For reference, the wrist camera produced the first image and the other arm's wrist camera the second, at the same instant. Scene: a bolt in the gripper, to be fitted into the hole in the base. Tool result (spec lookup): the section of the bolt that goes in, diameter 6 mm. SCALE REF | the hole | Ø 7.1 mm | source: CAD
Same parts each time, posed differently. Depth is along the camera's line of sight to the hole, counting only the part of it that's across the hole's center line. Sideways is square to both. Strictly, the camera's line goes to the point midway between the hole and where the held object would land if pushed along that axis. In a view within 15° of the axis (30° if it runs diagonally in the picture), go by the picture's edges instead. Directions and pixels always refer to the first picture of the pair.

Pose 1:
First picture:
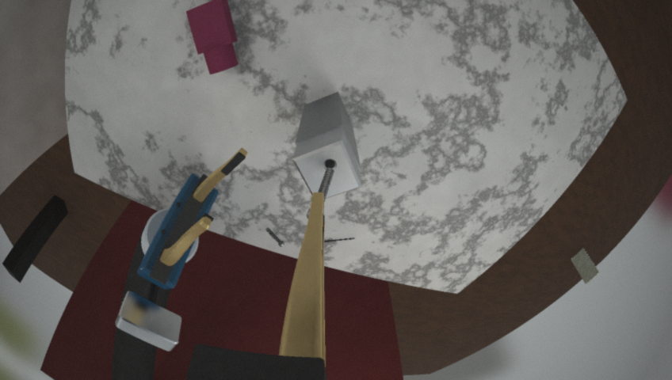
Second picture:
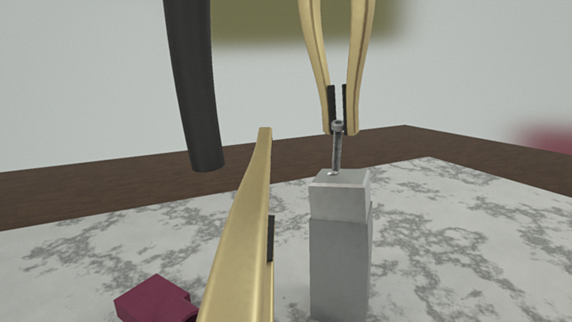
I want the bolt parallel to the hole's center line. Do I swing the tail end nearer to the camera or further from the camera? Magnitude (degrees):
Nearer, 16°
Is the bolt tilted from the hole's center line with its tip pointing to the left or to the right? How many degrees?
Right, 12°

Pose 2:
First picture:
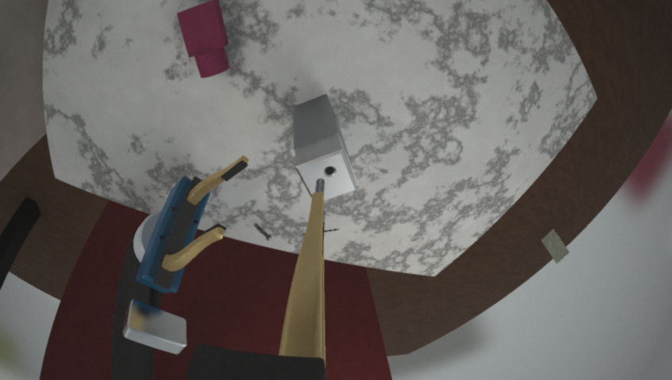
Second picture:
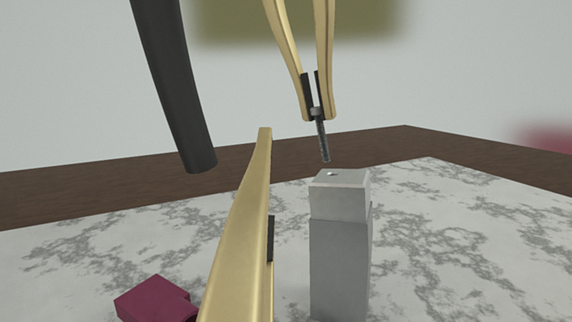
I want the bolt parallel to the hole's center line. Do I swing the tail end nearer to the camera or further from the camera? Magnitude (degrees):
Further, 4°
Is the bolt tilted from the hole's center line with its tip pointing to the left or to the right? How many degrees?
Right, 6°

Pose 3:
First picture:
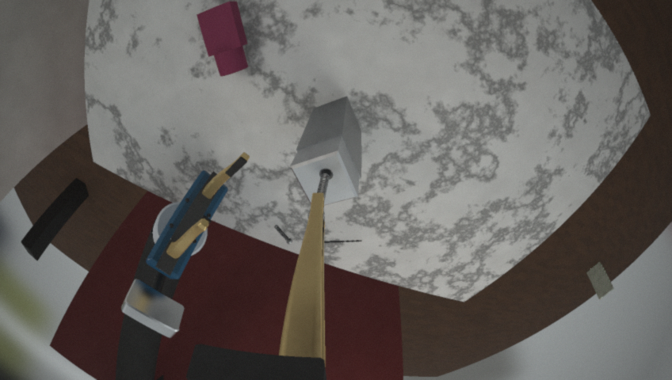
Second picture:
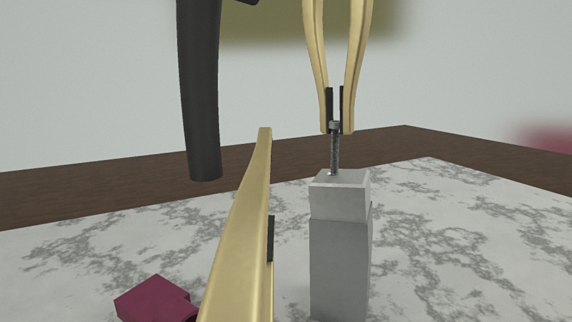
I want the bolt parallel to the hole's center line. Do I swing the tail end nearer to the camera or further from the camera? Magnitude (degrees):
Nearer, 6°

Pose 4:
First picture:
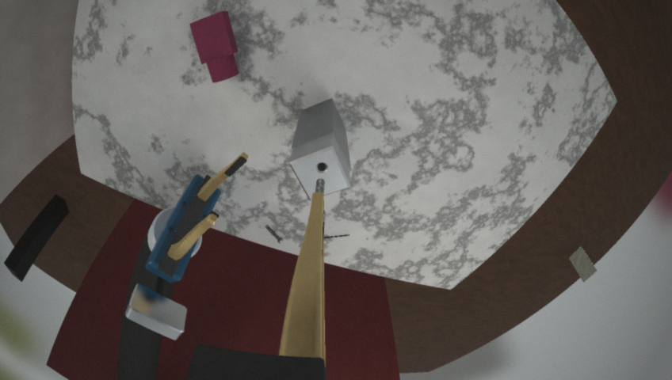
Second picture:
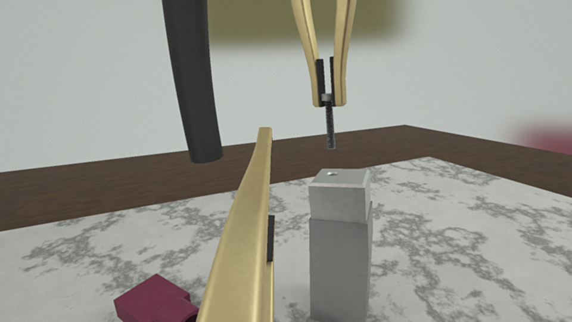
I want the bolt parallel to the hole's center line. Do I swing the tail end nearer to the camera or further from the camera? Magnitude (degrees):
0°
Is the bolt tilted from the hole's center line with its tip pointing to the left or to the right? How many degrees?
0°

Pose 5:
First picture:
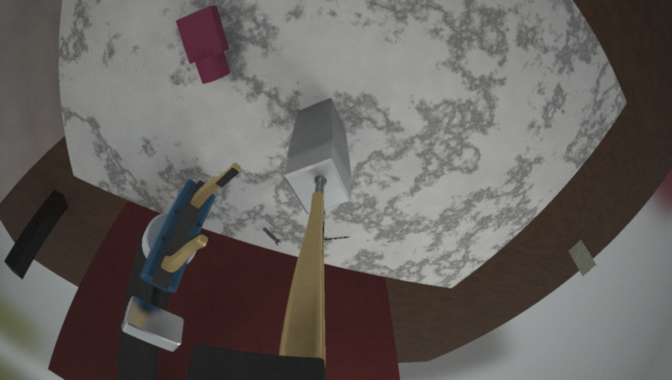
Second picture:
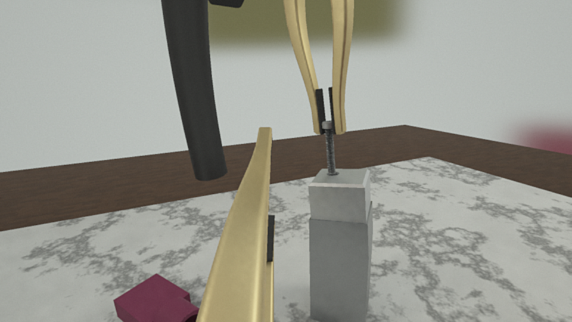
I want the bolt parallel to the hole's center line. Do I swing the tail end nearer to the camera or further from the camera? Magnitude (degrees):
0°
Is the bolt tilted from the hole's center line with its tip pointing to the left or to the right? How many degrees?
0°

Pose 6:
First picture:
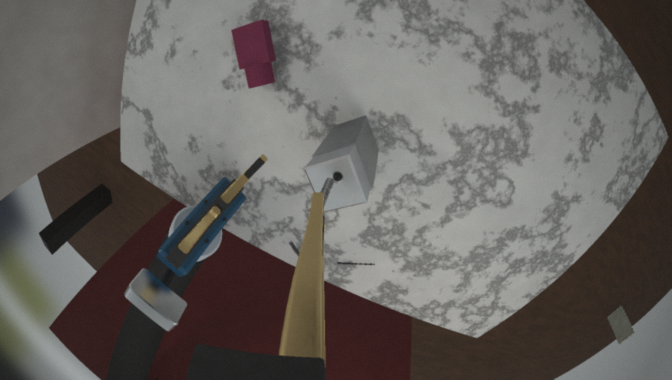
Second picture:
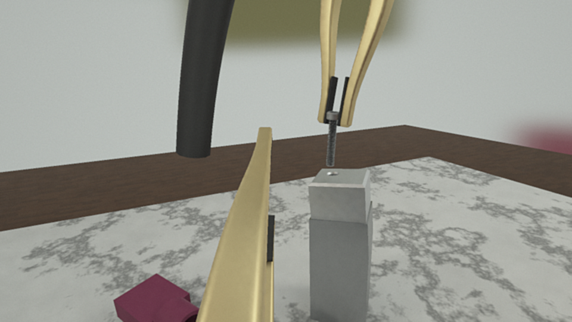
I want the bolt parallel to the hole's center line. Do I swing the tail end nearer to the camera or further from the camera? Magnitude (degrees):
Nearer, 8°
